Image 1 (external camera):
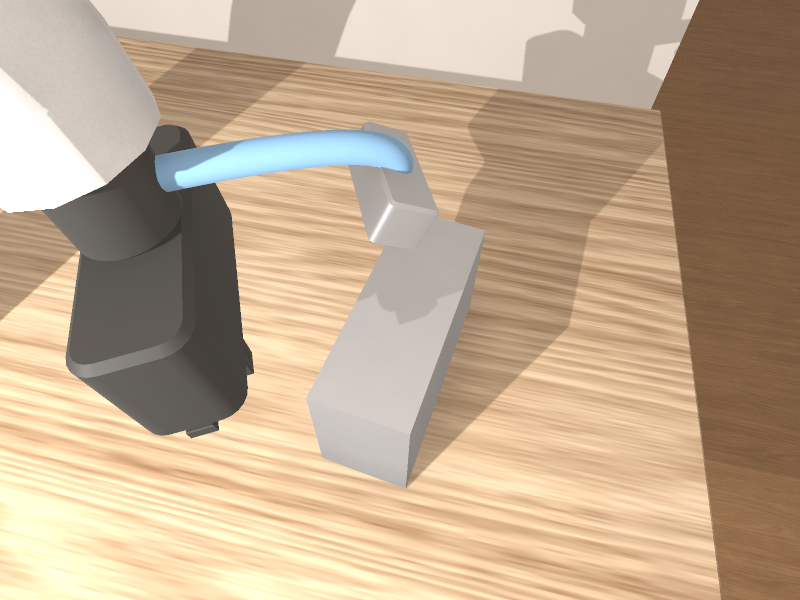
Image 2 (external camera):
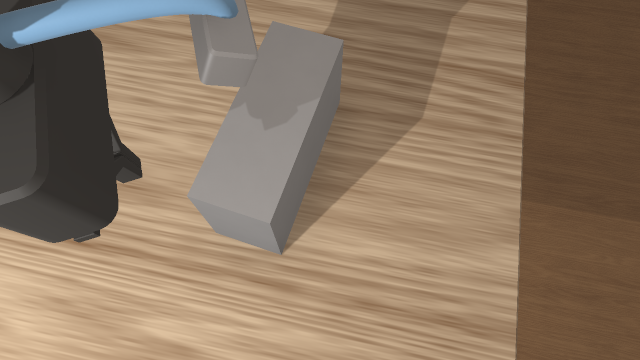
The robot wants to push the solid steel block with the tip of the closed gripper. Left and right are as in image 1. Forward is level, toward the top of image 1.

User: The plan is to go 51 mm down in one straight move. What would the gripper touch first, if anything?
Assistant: Nothing
